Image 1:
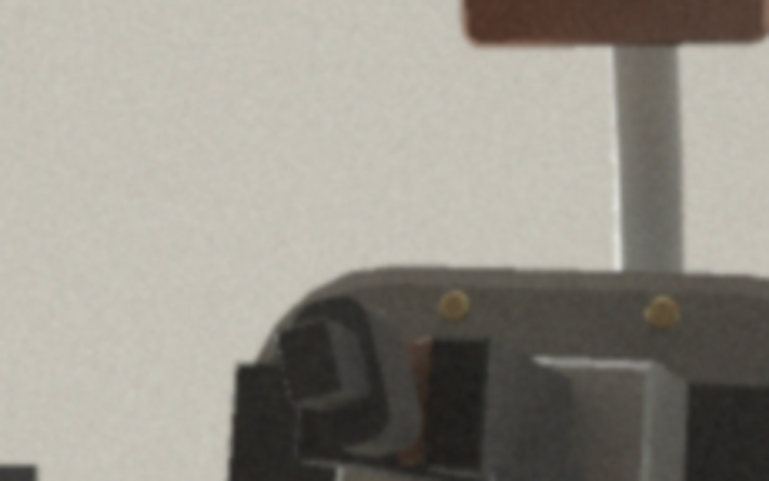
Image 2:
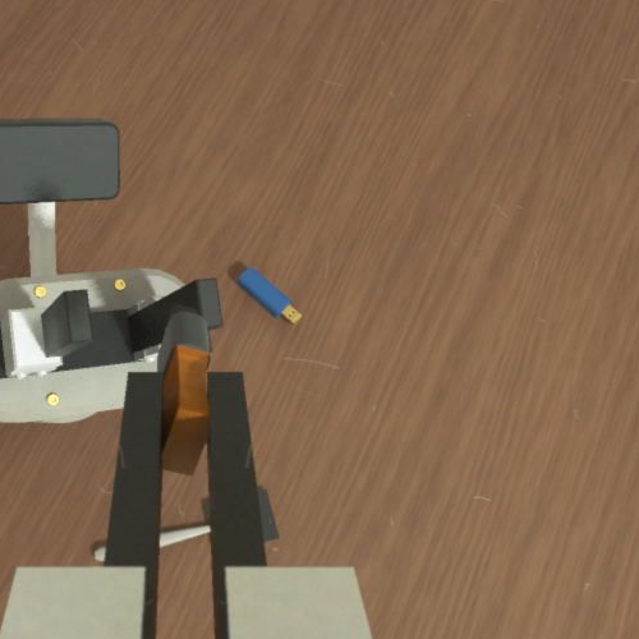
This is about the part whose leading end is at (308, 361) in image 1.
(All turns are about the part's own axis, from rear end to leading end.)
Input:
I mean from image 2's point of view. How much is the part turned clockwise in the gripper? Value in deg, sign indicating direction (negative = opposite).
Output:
17
